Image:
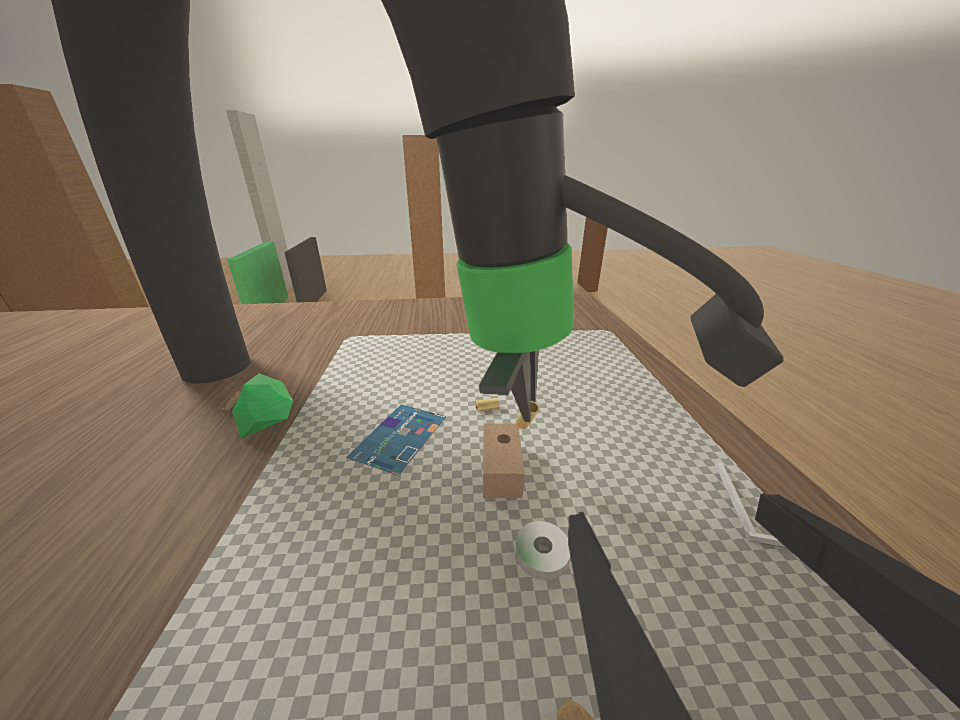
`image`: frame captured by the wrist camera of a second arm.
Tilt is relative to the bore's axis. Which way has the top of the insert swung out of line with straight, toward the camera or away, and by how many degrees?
Toward the camera, 19.7°
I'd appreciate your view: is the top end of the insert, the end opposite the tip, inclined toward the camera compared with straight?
Yes
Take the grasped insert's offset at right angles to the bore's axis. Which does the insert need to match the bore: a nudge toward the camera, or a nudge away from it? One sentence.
It needs a nudge away from the camera.
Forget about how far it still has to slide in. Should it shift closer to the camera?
No
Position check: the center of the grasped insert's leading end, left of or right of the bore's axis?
right
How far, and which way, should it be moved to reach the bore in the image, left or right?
14.1 mm left
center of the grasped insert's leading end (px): [522, 422]
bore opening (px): [504, 438]
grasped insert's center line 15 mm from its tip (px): [528, 412]
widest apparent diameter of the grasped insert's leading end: 15 px
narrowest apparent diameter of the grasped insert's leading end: 12 px
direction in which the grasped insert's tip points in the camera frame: [-0.24, 0.63, 0.74]
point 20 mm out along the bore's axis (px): [504, 419]
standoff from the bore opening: 0.0200 m
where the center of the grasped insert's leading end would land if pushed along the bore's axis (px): [521, 442]
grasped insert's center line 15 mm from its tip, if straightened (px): [523, 407]
